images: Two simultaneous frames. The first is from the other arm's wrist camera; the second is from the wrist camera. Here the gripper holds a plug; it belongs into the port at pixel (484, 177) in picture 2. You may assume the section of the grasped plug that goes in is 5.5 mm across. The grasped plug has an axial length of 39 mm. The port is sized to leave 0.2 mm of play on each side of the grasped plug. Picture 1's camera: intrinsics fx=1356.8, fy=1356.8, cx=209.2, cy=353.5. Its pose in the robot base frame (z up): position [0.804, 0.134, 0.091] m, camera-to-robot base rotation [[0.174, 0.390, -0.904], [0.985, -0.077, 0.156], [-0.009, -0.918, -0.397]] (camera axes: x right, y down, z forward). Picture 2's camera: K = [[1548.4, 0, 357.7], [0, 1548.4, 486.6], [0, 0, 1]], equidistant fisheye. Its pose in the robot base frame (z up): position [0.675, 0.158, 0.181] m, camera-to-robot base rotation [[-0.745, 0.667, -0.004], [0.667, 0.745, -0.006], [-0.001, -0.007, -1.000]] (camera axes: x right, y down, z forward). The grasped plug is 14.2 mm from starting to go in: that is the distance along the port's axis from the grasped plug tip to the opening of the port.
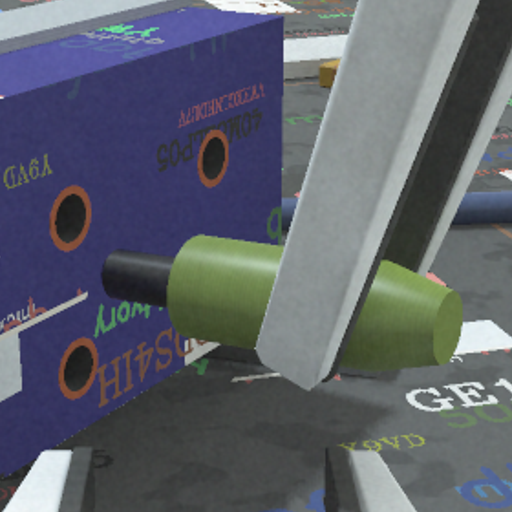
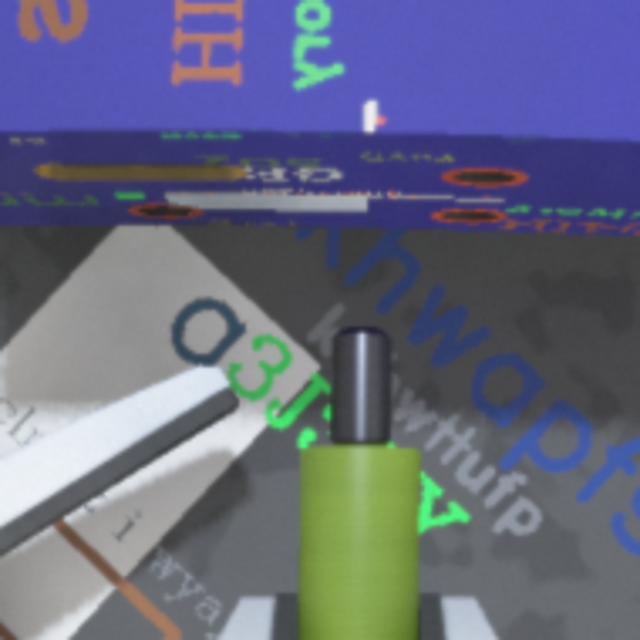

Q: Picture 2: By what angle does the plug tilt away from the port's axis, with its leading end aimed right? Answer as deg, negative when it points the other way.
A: -1

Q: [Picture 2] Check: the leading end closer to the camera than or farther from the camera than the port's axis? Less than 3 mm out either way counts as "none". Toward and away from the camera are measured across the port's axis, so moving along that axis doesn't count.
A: none

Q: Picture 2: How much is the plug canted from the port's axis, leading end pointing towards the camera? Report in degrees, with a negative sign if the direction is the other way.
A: -3
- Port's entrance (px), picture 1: (70, 218)
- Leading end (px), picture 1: (111, 272)
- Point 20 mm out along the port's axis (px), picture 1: (210, 246)
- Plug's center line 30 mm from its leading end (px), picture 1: (359, 313)
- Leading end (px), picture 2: (361, 329)
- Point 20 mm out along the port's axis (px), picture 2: (481, 395)
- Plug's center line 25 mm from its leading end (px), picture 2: (358, 606)
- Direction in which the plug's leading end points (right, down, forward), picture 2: [0.01, -1.00, 0.06]
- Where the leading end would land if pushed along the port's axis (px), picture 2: (365, 176)
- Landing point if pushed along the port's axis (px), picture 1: (11, 250)
